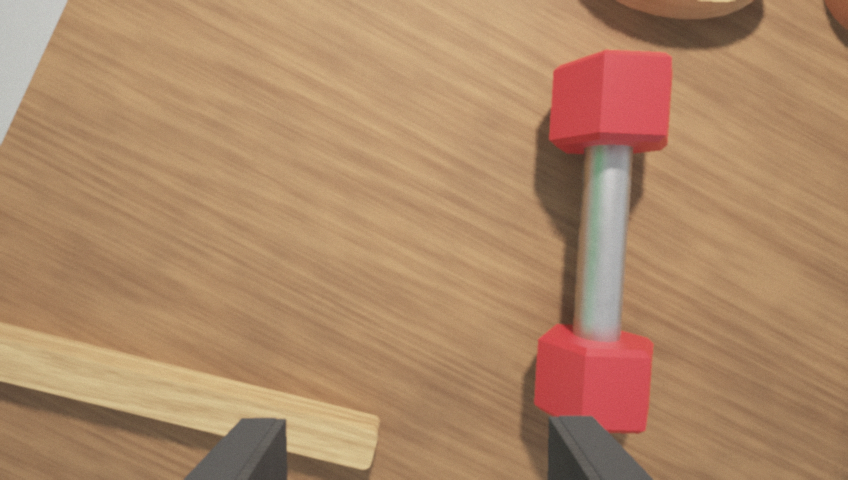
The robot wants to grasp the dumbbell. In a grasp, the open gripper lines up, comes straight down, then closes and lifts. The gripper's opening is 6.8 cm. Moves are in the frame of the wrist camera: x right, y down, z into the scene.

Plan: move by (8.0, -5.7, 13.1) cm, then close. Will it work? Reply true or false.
true
